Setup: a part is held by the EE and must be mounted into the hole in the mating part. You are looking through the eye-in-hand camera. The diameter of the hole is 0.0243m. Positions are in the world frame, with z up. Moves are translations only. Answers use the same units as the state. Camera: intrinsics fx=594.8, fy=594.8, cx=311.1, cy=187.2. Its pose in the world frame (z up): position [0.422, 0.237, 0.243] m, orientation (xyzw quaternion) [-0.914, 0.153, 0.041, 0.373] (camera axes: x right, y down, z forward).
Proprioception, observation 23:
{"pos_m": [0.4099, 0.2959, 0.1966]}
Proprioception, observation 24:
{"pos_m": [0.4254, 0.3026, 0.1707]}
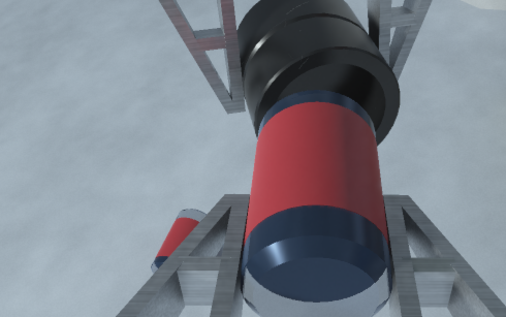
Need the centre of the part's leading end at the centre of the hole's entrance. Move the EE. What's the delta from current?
[0.0044, 0.0105, -0.0057]
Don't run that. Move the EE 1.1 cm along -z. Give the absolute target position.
[0.4254, 0.3026, 0.1597]
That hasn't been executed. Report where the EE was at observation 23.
[0.4099, 0.2959, 0.1966]
